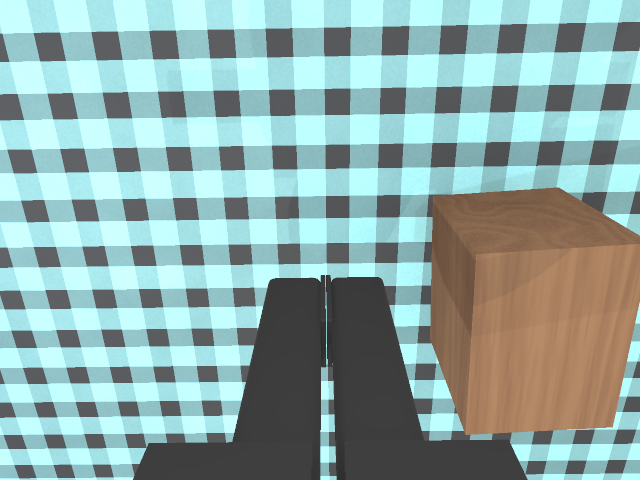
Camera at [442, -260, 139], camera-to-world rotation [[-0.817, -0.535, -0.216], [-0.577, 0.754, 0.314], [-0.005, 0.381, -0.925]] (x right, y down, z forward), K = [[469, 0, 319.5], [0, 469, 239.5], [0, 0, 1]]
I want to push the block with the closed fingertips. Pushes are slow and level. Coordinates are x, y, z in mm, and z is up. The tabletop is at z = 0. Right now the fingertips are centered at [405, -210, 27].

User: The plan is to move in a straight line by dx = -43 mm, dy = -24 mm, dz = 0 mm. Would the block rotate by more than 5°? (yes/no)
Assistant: no

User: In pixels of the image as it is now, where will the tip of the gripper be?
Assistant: [502, 312]

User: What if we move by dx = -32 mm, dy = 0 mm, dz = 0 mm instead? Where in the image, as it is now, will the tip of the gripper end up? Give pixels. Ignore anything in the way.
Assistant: [417, 353]

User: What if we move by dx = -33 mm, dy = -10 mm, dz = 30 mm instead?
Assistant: [474, 406]

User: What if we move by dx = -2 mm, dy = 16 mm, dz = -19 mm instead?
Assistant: [301, 305]
